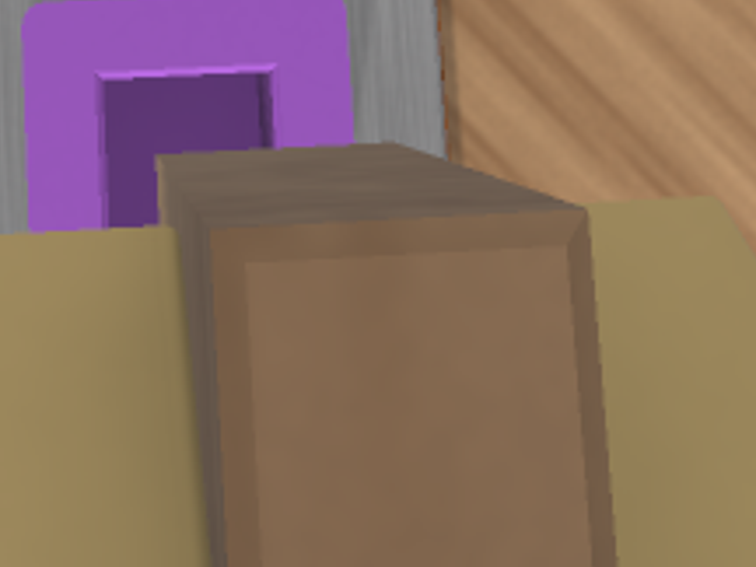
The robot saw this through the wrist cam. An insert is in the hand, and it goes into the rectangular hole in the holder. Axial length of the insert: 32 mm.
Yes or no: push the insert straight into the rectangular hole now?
Yes. It's lined up and straight, so push it straight in.
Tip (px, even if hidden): [284, 331]
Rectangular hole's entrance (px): [193, 197]
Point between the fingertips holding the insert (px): [325, 356]
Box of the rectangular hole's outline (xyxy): [102, 70, 285, 327]
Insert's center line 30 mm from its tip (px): [409, 504]
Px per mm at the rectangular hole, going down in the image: 17.1
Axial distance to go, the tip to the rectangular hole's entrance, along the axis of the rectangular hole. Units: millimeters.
Can't tell exactly when looking along the axis: probably 49 to 64 mm. A look from the side would settle it.
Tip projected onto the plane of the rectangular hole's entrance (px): [193, 207]
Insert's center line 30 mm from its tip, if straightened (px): [408, 503]
